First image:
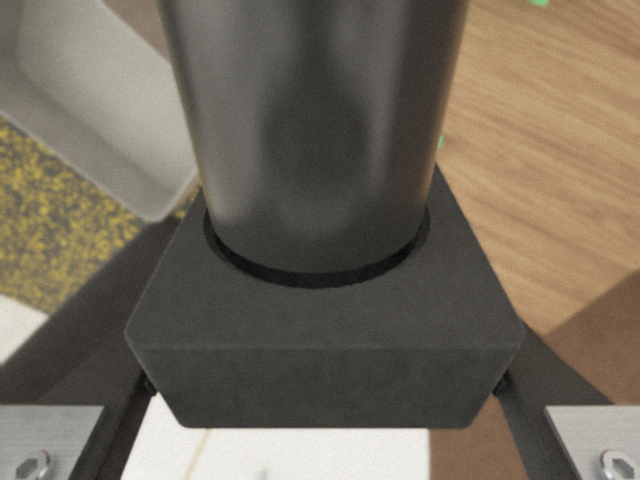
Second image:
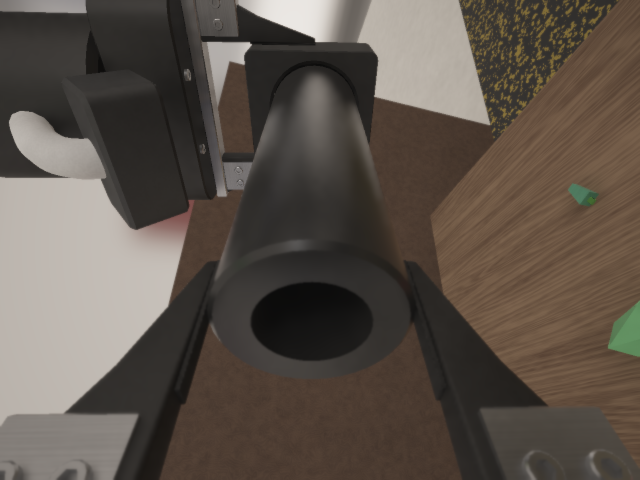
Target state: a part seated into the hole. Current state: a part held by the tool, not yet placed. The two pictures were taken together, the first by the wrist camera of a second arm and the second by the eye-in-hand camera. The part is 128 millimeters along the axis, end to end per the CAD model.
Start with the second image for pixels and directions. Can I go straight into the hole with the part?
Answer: Yes. It's lined up and straight, so push it straight in.
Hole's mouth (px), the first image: [317, 207]
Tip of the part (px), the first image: [317, 199]
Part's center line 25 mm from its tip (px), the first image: [314, 54]
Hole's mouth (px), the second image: [314, 110]
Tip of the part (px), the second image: [314, 111]
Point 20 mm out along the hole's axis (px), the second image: [314, 124]
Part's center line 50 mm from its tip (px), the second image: [314, 155]
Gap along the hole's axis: 1.8 mm
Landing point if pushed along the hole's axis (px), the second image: [314, 110]
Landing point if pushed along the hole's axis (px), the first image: [317, 207]
